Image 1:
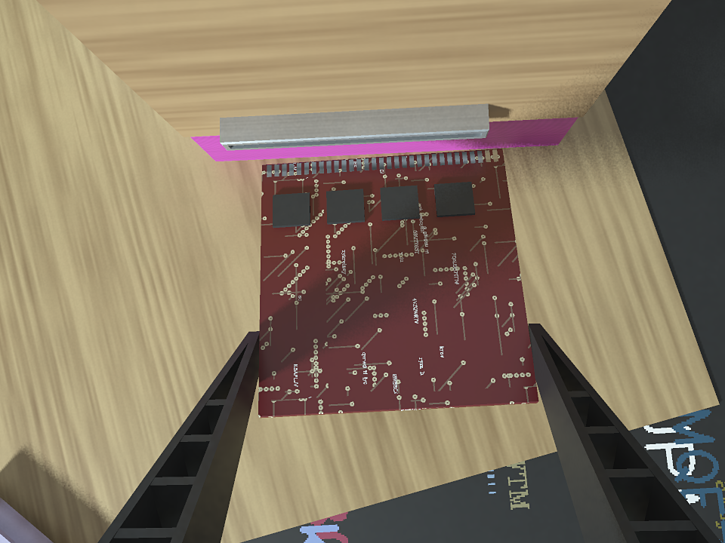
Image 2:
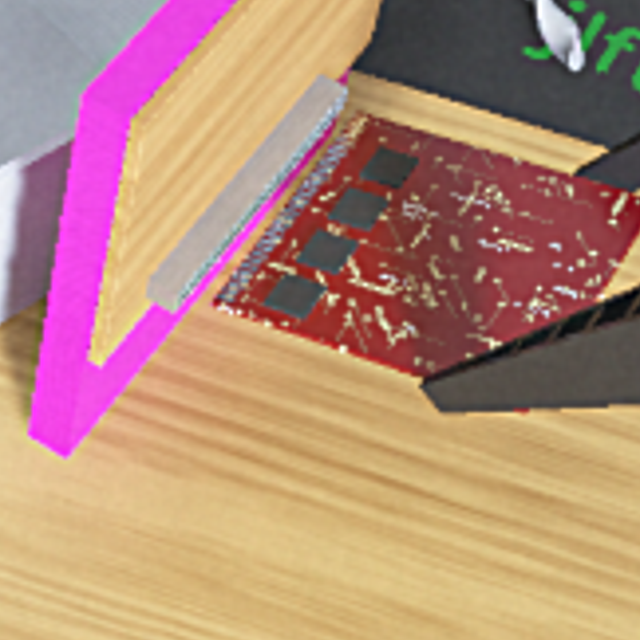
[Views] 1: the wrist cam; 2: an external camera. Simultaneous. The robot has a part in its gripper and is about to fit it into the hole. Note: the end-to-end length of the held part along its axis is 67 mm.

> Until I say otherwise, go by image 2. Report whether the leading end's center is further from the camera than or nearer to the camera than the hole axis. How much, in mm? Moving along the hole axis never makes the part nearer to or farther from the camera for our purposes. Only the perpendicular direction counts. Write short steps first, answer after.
Image 2: leading end at (286, 205), hole at (264, 197)
Image 1: leading end at (381, 157), hole at (353, 141)
Let g be the gap along the axis, d the offset away from image 2's camera, and s the offset downward in image 2
s ≈ -0.9 mm
In image 2 it looks 4.7 mm out along the axis: 0.98 g + 0.22 d = 4.7
In image 1 it looks 7.3 mm across the axis (right is positive): 0.68 d - 0.73 s = 7.3
Solving: g = 2.6 mm, d = 9.8 mm
=> Further, 9.8 mm
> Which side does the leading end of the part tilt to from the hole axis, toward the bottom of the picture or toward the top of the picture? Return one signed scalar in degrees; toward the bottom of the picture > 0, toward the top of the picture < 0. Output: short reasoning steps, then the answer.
Leading end at (286, 205)
50 mm back along its center line: (513, 277)
If it were straight, that would be at (502, 325)
The difference has a component of 46.4 px toward the top of the picture
At about 5.03 px/mm, that's 46.4 / 5.03 = 9.2 mm
Its rear end leans asin(9.2 / 50) = 11° that way, so its leading end points toward the bottom of the picture
=> 11
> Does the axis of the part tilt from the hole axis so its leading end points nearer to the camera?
No
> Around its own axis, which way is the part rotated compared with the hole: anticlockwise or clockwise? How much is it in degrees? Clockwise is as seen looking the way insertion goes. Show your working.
Across its leading end, its midline runs from (214, 300) to (354, 116)
Matched to the hole, that would run from (214, 303) to (354, 113)
So it's rolled about 1° clockwise
=> Clockwise, 1°
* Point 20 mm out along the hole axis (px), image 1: (355, 217)
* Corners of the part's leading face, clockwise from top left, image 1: (266, 164), (498, 148), (497, 151), (267, 167)
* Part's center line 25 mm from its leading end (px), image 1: (386, 243)
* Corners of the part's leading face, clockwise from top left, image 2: (354, 113), (354, 119), (214, 303), (214, 297)
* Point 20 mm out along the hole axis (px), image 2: (350, 245)
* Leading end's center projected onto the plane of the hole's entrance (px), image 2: (275, 199)
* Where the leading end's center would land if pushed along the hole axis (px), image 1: (381, 148)
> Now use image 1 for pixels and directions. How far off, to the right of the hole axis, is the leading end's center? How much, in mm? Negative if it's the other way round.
7.2
